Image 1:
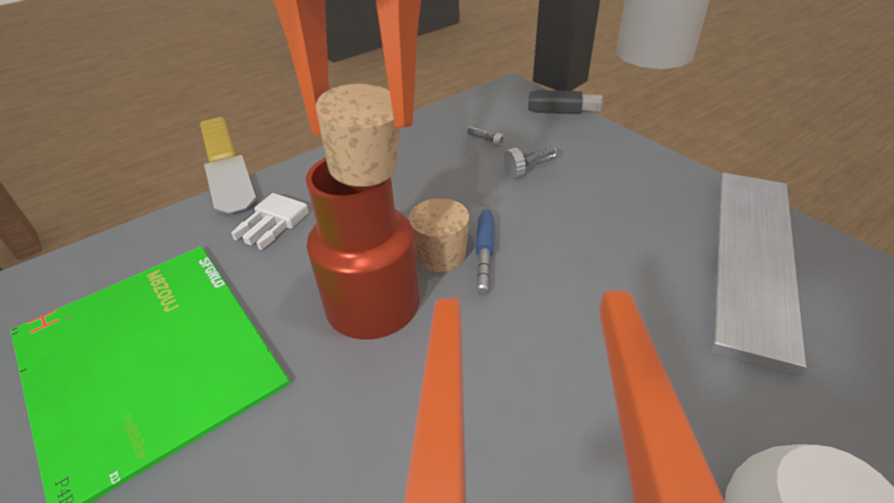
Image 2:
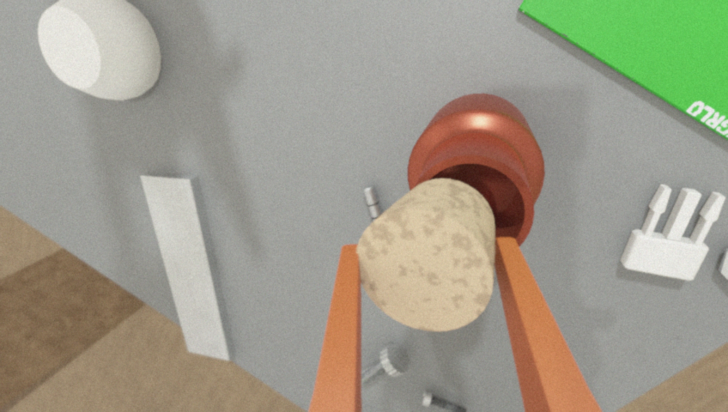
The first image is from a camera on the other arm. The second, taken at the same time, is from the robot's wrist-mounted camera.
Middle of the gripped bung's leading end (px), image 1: (362, 165)
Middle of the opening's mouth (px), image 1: (348, 173)
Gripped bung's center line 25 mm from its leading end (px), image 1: (359, 111)
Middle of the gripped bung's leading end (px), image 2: (444, 223)
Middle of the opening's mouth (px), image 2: (468, 213)
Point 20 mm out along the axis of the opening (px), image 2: (465, 245)
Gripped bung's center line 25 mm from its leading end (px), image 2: (423, 267)
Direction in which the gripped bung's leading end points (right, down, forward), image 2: [0.38, -0.38, 0.84]
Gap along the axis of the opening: 4 mm
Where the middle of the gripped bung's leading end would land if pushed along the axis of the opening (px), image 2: (446, 217)
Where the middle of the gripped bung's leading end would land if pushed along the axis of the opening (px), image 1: (363, 173)
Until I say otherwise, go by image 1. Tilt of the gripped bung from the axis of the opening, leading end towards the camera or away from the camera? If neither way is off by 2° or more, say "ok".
Away
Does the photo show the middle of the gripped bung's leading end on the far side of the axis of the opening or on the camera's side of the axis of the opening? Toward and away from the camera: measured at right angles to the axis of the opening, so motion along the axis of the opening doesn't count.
Camera's side
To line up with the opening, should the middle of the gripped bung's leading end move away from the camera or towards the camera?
Away
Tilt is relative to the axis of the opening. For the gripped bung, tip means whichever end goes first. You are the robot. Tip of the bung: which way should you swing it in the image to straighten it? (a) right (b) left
a
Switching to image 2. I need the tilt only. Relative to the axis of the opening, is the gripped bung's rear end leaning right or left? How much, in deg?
Left, 6°
